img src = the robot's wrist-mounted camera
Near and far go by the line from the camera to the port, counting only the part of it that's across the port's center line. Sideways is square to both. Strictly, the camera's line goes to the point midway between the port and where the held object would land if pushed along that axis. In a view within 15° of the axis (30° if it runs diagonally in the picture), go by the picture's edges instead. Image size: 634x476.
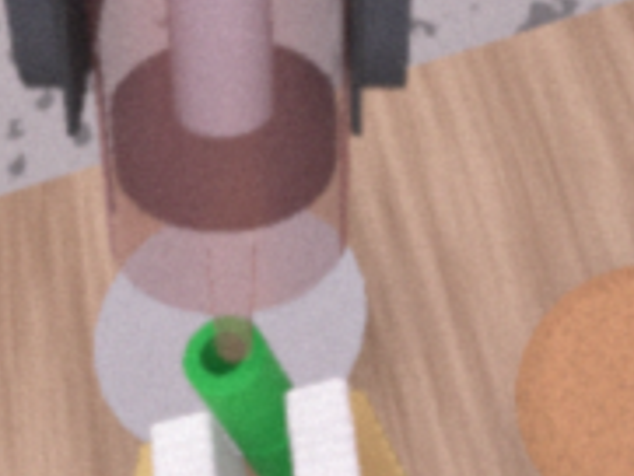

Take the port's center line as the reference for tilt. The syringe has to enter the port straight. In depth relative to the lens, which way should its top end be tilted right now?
Toward the lens

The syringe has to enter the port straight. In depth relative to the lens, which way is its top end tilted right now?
Away from the lens

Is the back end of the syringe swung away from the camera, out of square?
Yes

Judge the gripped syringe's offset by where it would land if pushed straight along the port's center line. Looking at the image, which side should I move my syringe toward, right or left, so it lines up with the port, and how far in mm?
Left, 1.2 mm

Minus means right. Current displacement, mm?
-1.2 mm

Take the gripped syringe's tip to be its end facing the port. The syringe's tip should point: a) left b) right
b

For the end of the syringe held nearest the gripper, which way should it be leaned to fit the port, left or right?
left
